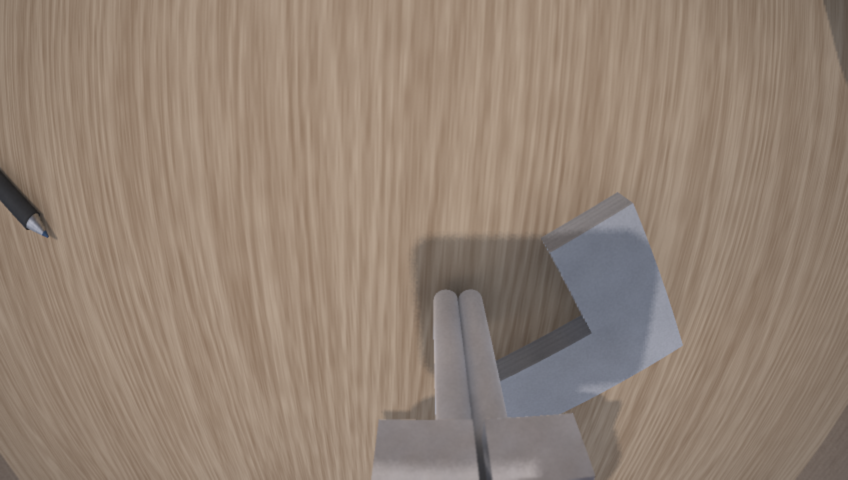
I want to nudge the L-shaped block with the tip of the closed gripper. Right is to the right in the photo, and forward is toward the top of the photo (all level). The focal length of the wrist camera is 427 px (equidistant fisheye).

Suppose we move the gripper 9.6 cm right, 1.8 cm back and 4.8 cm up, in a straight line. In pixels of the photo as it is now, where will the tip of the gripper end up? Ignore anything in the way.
(763, 425)

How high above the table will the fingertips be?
5.4 cm

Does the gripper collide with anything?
No

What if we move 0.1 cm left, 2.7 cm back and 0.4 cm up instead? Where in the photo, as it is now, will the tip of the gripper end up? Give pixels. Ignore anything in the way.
(452, 386)

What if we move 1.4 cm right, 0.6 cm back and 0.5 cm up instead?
(500, 335)

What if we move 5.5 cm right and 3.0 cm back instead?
(599, 377)

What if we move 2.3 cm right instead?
(526, 312)
